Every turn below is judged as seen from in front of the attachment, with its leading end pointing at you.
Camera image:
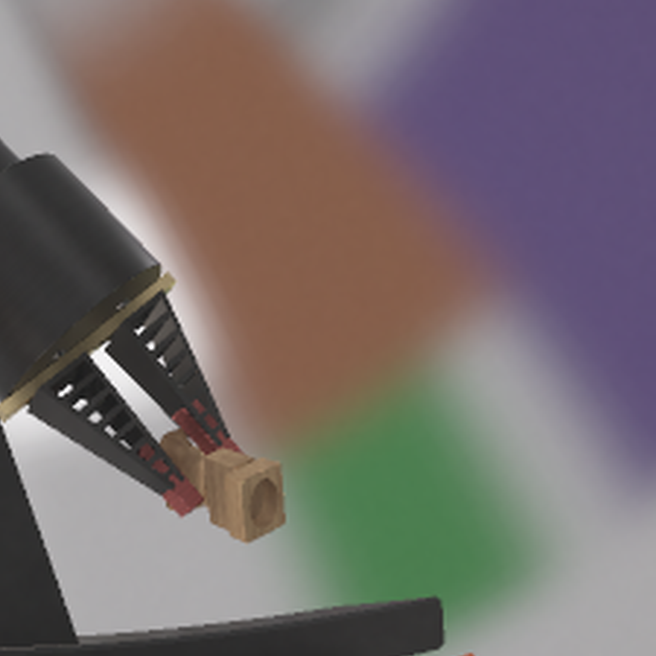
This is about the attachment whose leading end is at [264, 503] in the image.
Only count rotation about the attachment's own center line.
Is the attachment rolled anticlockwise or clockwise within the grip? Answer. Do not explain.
Clockwise
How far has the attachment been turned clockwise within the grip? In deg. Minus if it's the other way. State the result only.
+19
